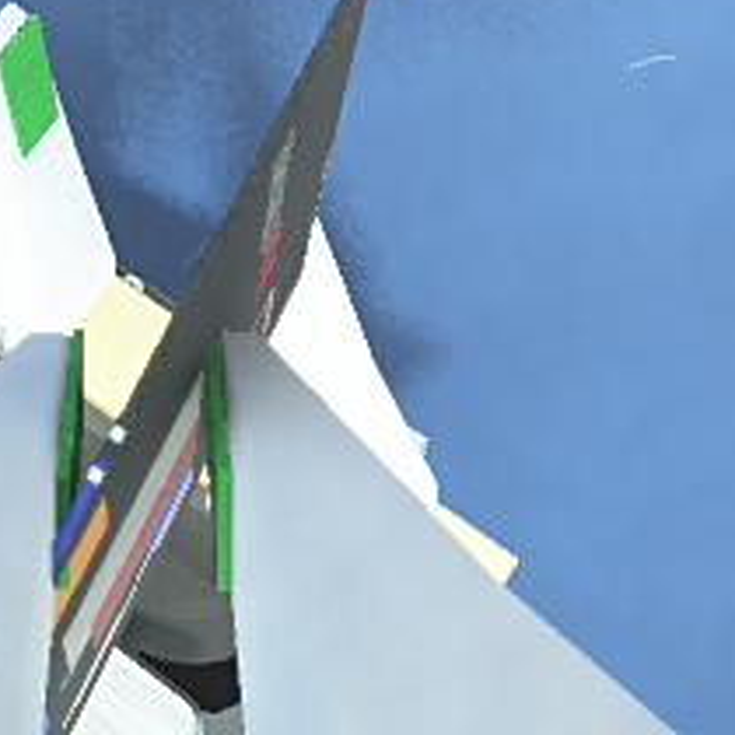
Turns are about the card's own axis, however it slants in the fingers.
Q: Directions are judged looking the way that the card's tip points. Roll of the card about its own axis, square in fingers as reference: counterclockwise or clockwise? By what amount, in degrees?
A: 28° clockwise

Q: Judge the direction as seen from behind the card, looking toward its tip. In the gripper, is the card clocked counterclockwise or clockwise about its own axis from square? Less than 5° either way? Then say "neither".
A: clockwise

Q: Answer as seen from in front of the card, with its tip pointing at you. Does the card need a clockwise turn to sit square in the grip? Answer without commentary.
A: yes

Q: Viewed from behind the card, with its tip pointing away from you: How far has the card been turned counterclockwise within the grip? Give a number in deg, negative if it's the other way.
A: -28
